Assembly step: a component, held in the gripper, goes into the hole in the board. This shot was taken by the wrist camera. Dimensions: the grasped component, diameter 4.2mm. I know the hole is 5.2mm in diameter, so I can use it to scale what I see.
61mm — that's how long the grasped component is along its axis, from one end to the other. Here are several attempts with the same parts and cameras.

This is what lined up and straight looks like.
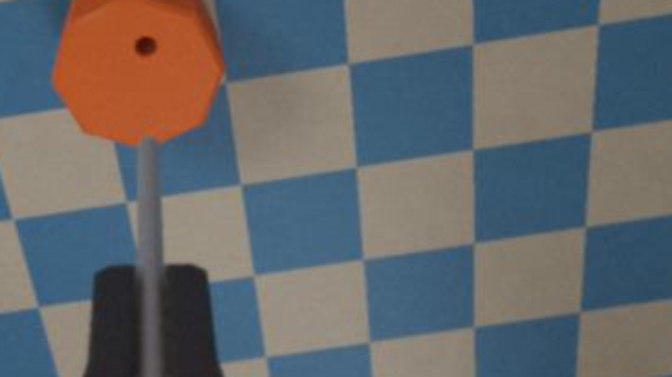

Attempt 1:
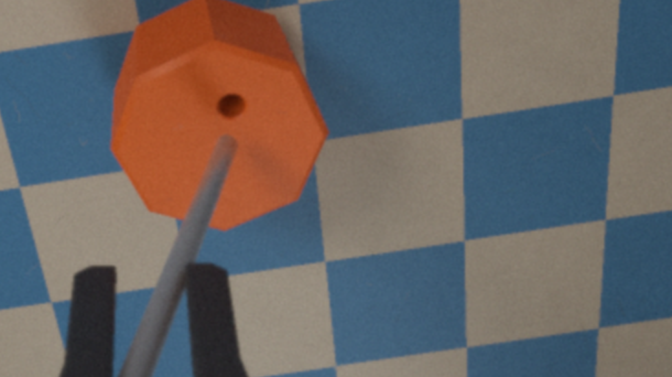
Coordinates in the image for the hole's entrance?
(232, 106)
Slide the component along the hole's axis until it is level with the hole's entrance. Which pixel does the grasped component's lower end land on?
(224, 128)

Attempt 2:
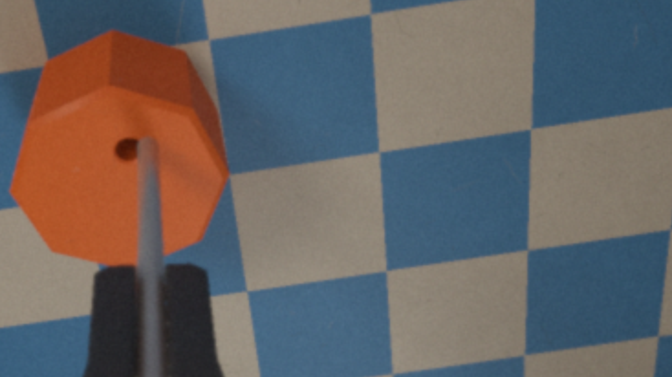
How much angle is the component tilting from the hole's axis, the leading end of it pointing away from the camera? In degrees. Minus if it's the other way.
0.0
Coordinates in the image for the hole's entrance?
(129, 150)
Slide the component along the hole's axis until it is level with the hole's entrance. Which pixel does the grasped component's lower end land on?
(148, 145)

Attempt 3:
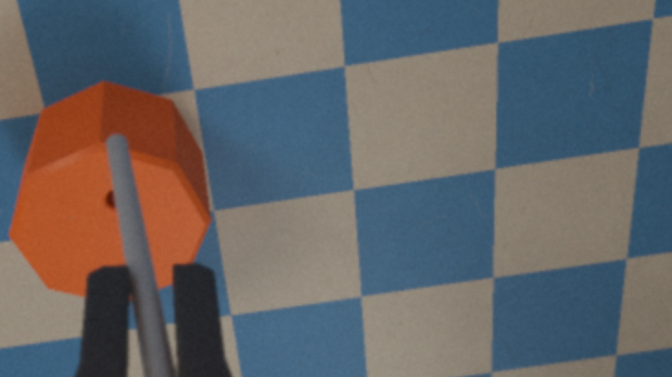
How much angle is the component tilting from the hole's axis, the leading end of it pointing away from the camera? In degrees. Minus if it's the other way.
0.4
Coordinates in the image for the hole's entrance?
(118, 200)
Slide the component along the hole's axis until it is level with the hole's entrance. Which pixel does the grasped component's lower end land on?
(117, 123)

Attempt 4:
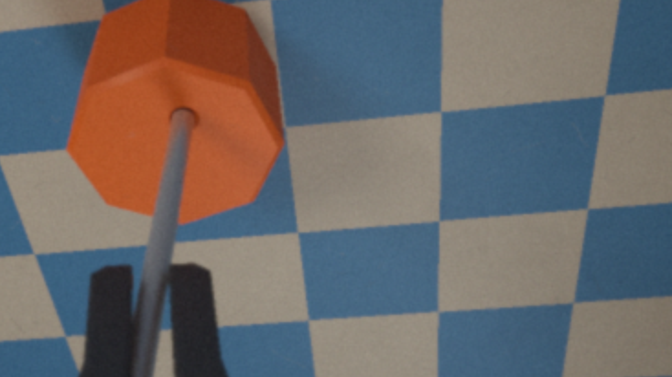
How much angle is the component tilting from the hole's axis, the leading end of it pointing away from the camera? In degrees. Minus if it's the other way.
-0.5
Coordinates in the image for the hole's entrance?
(184, 119)
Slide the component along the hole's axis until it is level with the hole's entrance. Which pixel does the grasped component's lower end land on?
(183, 110)

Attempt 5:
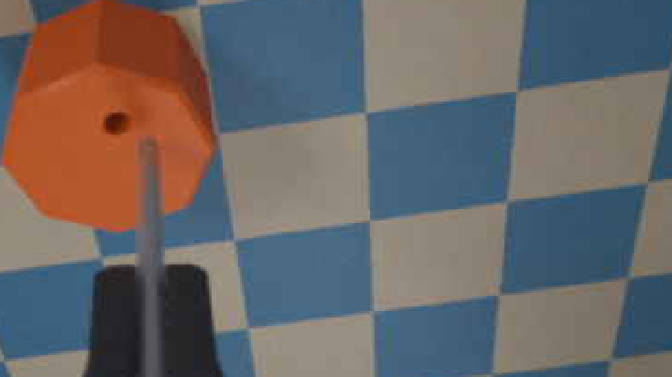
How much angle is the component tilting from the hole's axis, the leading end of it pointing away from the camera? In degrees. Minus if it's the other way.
7.3
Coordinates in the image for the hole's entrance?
(117, 124)
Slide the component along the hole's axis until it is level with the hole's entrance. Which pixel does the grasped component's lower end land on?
(147, 133)
